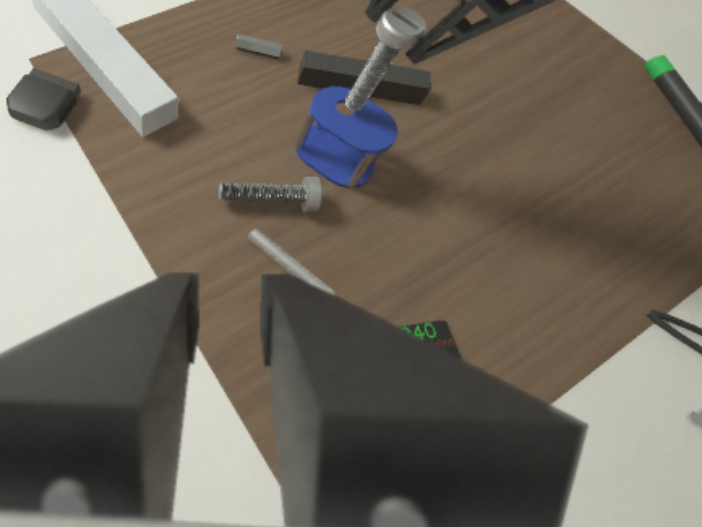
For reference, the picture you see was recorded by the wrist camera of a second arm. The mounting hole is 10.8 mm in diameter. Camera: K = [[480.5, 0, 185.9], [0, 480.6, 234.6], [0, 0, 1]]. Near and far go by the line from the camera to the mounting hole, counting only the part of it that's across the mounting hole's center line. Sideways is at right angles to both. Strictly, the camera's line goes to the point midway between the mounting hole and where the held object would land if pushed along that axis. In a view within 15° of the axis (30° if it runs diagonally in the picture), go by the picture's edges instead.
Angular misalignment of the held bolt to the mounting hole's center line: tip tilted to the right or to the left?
Left
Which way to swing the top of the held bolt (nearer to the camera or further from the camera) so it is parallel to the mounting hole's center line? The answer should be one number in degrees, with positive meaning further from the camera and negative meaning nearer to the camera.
1
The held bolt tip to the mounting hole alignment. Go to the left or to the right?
Left
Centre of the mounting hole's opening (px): x=346, y=107
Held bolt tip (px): x=353, y=103
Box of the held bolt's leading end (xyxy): [344, 96, 362, 110]
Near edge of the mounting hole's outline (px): x=342, y=114
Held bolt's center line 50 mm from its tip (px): x=401, y=26
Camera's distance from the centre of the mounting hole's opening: 27.8 cm
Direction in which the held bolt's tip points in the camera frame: [-0.09, 0.41, 0.91]
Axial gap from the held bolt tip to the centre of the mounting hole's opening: 4.8 mm
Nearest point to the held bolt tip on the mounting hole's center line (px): x=349, y=101
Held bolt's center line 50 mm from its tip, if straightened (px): x=395, y=22
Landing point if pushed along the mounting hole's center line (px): x=350, y=109
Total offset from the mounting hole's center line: 2.8 mm
